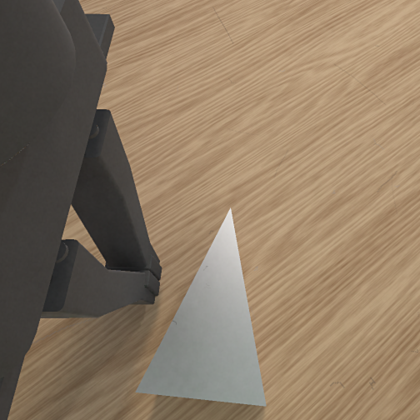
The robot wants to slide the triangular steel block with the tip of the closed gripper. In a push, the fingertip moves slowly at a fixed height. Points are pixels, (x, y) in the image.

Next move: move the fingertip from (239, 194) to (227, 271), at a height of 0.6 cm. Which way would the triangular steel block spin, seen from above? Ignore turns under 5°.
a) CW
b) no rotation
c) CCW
b
